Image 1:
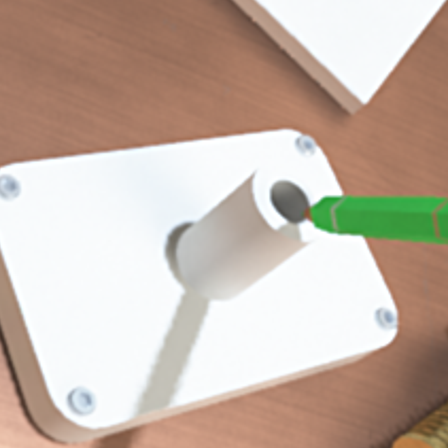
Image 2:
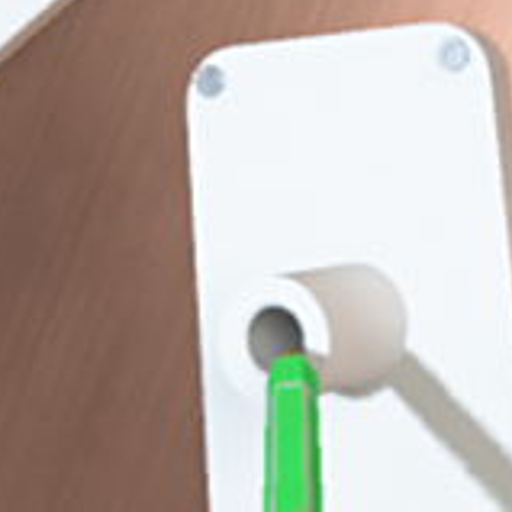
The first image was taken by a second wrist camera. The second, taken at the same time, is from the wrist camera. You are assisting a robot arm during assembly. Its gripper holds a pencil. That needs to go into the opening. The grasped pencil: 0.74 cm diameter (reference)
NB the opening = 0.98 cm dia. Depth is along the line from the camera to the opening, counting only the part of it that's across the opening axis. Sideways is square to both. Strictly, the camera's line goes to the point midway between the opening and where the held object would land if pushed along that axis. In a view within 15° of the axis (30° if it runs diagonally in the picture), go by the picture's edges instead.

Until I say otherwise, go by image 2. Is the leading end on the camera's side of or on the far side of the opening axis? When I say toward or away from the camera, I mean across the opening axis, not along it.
Camera's side

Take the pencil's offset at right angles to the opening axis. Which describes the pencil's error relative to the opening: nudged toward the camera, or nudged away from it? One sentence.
It's nudged toward the camera.

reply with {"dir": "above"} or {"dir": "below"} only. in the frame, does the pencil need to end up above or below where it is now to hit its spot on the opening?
{"dir": "above"}
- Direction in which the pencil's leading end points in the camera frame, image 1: [-0.28, 0.06, 0.96]

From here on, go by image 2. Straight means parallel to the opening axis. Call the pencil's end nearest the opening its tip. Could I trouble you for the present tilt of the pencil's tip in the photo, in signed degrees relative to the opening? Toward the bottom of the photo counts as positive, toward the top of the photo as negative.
-22°

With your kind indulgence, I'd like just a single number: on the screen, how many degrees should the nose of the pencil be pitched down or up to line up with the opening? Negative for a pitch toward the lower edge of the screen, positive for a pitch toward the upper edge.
-22°
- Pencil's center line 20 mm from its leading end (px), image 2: (292, 409)
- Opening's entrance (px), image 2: (272, 341)
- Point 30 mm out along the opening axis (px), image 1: (386, 124)

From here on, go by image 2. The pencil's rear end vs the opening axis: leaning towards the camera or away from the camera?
Towards

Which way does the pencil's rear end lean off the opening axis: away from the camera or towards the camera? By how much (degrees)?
22° towards
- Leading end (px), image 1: (303, 213)
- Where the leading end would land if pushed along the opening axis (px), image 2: (297, 346)
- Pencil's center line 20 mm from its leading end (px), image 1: (350, 216)
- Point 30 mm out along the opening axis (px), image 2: (171, 365)
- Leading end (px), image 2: (291, 347)
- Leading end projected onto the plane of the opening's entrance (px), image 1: (297, 218)
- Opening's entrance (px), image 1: (292, 199)

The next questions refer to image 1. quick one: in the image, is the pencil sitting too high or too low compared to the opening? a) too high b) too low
b

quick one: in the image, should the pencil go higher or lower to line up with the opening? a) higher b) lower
a

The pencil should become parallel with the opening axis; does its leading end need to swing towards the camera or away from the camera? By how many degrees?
26° towards

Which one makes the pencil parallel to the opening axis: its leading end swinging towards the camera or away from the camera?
Towards
